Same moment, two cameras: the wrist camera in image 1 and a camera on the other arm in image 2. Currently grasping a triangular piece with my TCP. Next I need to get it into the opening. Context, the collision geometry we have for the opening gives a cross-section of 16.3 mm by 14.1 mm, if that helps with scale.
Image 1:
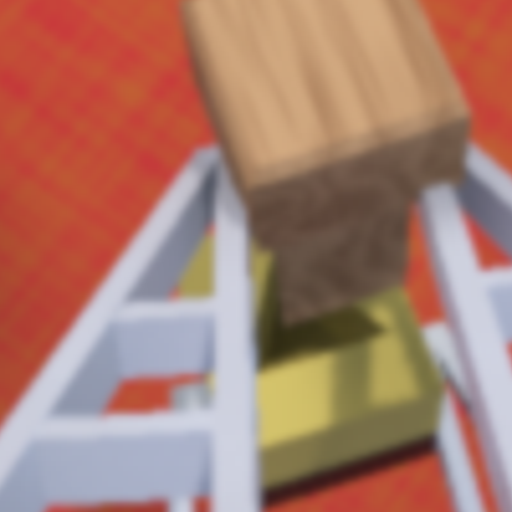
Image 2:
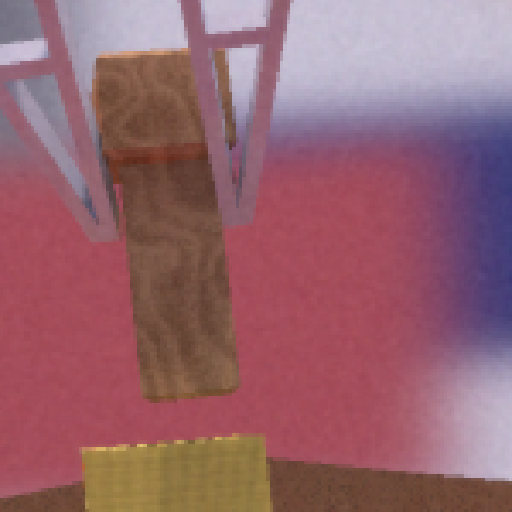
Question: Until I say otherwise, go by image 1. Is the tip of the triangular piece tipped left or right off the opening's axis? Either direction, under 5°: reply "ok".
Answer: ok
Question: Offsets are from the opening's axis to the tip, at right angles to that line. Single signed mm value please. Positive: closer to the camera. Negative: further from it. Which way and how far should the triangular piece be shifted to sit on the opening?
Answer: 2
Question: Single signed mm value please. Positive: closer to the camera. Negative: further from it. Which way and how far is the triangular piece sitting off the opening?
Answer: -2
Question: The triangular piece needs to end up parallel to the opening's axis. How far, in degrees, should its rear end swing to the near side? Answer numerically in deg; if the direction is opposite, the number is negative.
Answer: -2
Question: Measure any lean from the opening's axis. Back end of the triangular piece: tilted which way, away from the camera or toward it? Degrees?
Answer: Toward the camera, 2°
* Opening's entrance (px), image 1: [302, 317]
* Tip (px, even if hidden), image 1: [333, 276]
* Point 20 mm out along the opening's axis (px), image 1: [296, 239]
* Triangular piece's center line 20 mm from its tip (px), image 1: [328, 196]
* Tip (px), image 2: [188, 398]
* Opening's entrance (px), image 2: [165, 443]
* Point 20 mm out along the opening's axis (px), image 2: [151, 295]
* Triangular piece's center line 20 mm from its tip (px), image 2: [173, 253]
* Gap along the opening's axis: 6 mm
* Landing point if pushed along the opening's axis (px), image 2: [192, 440]
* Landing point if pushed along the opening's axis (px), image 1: [333, 297]
